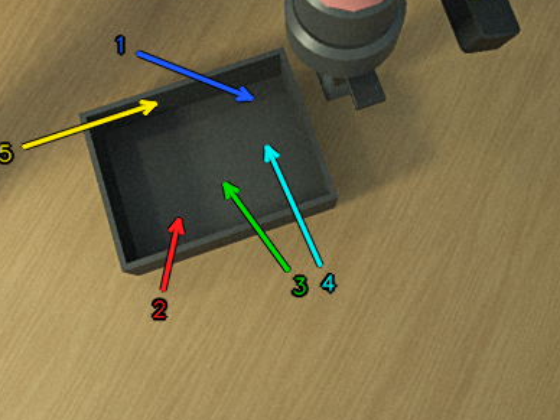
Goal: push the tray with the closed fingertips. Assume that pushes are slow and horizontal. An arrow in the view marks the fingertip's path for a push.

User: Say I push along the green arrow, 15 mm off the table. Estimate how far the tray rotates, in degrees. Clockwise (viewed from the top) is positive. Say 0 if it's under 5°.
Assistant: 0
